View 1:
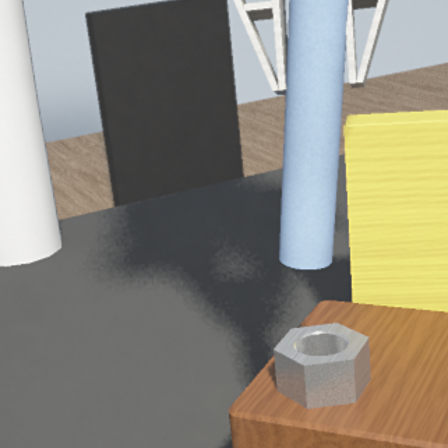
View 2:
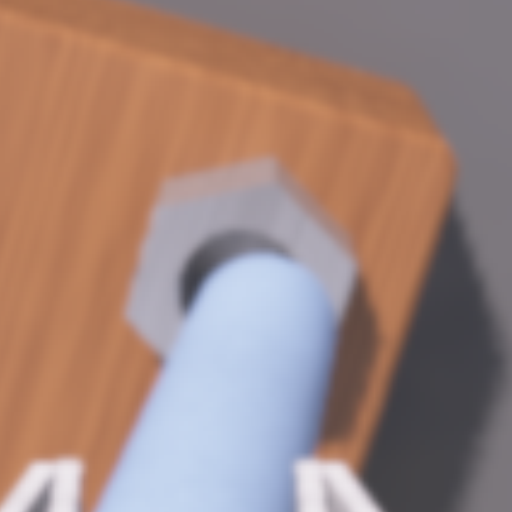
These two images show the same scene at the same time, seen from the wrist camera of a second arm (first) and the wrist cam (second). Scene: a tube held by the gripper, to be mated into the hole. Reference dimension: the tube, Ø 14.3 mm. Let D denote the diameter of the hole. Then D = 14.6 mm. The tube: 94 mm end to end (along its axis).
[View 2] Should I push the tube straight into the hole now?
No. Swing the tube's back end 6.5° right, pivoting on its tip. Shift the tube 2 mm left and 5 mm away from the camera. Then slide it straight in.
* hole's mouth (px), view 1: (321, 343)
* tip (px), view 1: (305, 259)
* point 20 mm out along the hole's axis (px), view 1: (317, 279)
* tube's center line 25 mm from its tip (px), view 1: (310, 169)
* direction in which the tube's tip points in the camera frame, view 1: [-0.01, 0.91, 0.41]
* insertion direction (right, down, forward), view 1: [0.10, 0.92, 0.39]
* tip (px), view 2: (264, 325)
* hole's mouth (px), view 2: (240, 291)
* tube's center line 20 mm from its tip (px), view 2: (242, 393)
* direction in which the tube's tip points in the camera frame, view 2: [0.14, -0.13, 0.98]
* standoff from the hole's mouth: 28 mm
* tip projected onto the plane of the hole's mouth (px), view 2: (260, 251)
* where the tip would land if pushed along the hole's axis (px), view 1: (312, 351)
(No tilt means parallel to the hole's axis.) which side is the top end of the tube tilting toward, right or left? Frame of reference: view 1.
right
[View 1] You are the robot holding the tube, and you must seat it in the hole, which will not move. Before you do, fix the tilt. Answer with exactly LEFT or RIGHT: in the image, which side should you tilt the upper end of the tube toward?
LEFT
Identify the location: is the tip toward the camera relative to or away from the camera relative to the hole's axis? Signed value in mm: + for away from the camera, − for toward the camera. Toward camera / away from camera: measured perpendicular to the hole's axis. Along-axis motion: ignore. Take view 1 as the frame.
-5
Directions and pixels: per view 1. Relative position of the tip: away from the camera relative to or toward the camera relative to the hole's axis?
toward
